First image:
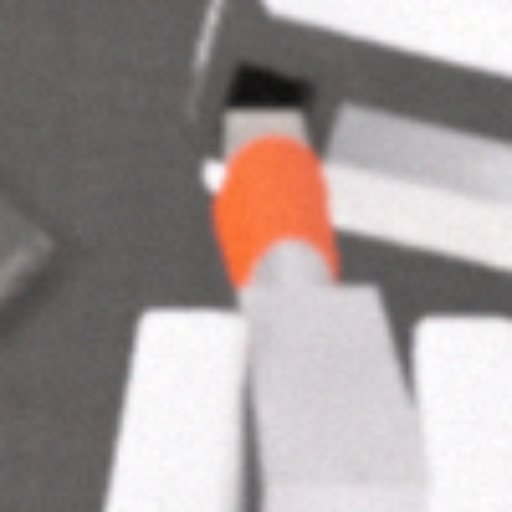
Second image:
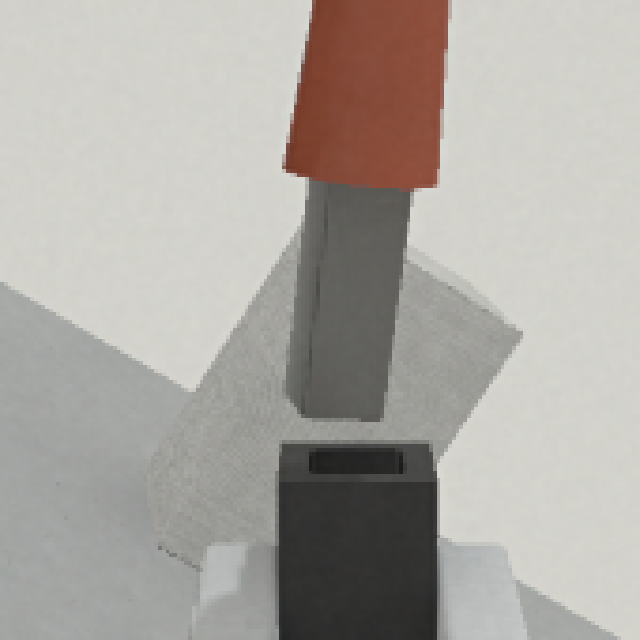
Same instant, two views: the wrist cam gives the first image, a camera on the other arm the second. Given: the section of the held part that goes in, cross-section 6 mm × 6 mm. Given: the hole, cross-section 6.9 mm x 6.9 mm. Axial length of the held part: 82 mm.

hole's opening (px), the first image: [267, 110]
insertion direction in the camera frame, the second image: [0.00, 0.97, 0.25]
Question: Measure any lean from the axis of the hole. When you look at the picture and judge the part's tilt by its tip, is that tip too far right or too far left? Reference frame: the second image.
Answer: The tip is too far left.
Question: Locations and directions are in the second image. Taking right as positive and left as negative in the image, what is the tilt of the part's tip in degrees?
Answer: -7°
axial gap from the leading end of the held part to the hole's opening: 4 mm
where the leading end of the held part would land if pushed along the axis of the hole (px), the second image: [332, 461]
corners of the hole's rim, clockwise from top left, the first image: [237, 60], [320, 83], [296, 160], [214, 137]
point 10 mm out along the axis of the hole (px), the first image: [262, 155]
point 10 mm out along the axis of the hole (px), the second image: [356, 324]
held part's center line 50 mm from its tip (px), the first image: [303, 366]
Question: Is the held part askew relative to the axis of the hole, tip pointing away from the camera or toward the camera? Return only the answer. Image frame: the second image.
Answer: away
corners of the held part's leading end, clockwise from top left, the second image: [282, 394], [361, 397], [384, 422], [302, 419]
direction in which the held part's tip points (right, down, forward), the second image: [-0.12, 0.95, 0.30]
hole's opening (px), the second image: [356, 461]
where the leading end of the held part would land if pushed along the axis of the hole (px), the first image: [263, 130]
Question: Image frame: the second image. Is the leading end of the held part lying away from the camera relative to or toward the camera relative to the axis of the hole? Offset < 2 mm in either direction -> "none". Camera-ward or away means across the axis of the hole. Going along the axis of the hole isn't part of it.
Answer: none
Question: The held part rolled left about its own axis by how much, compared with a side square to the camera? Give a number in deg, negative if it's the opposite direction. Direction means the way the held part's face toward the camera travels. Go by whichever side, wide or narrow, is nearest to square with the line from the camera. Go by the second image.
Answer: -17
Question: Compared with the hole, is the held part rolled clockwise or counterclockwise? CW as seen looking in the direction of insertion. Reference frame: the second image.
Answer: counterclockwise
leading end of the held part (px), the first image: [262, 148]
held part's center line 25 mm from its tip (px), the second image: [376, 54]
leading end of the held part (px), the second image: [332, 407]
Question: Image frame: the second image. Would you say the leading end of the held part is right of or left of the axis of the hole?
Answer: left
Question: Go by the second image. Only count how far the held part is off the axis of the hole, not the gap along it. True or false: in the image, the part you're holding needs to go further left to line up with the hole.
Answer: False
